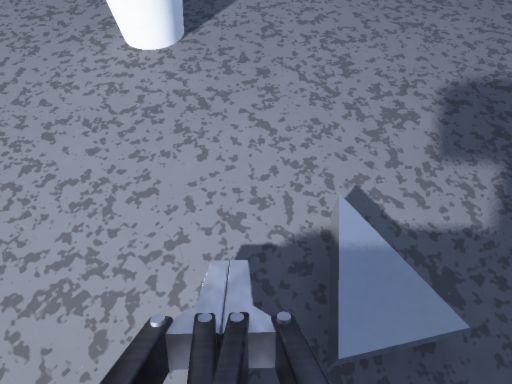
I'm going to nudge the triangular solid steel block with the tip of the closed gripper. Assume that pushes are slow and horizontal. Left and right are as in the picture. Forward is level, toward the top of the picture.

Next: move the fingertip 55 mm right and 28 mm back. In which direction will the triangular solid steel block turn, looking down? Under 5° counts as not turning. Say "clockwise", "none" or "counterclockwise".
counterclockwise

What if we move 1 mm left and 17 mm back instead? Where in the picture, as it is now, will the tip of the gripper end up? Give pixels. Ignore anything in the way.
(224, 312)
